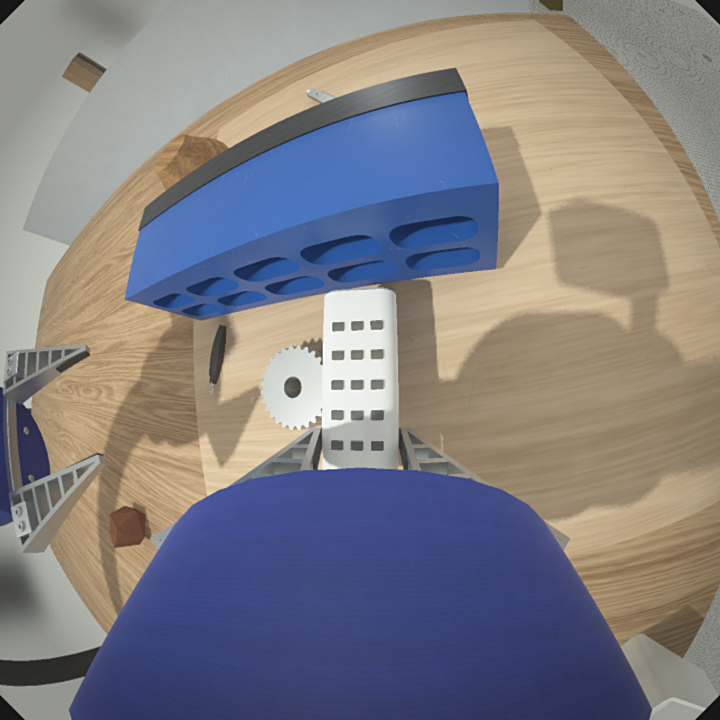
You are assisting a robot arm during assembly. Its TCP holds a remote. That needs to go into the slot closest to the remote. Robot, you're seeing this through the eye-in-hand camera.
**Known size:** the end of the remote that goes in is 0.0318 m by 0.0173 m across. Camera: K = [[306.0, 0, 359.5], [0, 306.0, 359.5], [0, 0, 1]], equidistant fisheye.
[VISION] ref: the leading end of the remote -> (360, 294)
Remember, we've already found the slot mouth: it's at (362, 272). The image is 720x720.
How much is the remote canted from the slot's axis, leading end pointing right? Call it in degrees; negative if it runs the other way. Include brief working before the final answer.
Leading end at (360, 294)
50 mm back along its center line: (360, 407)
If it were straight, that would be at (363, 407)
The difference has a component of 2.5 px left
At about 2.37 px/mm, that's 2.5 / 2.37 = 1.1 mm
Its tail end leans asin(1.1 / 50) = 1° that way, so its leading end points right
Answer: 1

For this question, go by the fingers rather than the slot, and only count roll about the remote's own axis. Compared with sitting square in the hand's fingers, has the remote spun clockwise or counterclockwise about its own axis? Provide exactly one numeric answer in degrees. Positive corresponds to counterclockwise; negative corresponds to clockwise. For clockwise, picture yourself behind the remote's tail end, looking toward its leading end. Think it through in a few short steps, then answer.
Across its leading end, its midline runs from (328, 296) to (392, 293)
Square in the fingers, that would run from (327, 295) to (392, 295)
So it's rolled about 9° counterclockwise
Answer: 9

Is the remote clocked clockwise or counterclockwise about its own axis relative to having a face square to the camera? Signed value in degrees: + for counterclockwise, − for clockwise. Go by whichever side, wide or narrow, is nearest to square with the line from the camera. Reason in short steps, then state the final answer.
Across its leading end, its midline runs from (328, 296) to (392, 293)
Square to the camera, that would run from (327, 295) to (392, 295)
So it's rolled about 9° counterclockwise
Answer: 9

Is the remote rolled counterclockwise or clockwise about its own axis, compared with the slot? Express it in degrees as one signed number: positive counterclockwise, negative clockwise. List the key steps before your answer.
Across its leading end, its midline runs from (328, 296) to (392, 293)
Matched to the slot, that would run from (331, 299) to (391, 290)
So it's rolled about 14° clockwise
Answer: -14

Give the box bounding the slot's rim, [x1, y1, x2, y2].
[327, 260, 397, 282]

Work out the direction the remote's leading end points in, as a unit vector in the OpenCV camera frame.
[0.00, -0.99, 0.16]

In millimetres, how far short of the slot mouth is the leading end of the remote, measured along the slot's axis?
12.0 mm

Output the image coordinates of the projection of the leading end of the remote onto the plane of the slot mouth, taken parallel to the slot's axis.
(359, 270)

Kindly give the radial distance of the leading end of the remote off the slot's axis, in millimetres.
2.3 mm
